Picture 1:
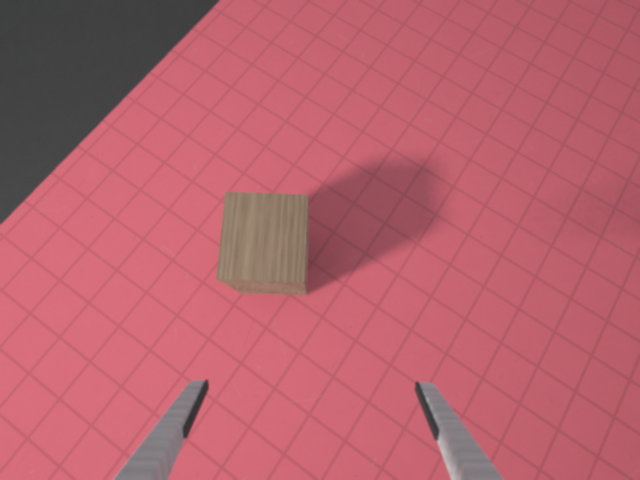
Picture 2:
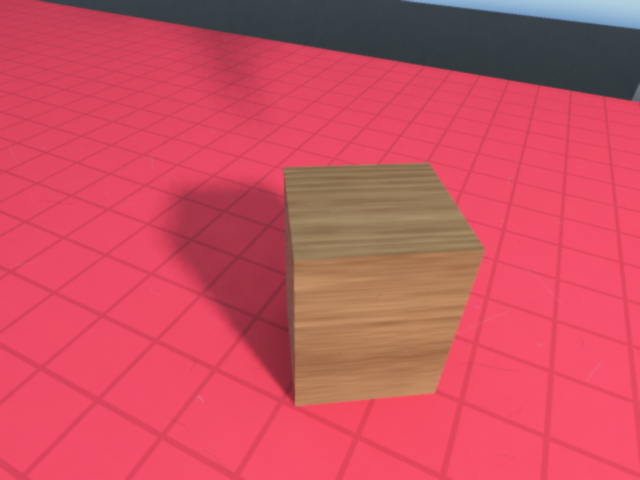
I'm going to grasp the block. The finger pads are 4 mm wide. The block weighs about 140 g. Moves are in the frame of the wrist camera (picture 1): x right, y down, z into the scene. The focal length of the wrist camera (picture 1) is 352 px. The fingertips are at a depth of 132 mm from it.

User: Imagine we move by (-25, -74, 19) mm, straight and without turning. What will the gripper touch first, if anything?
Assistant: Nothing
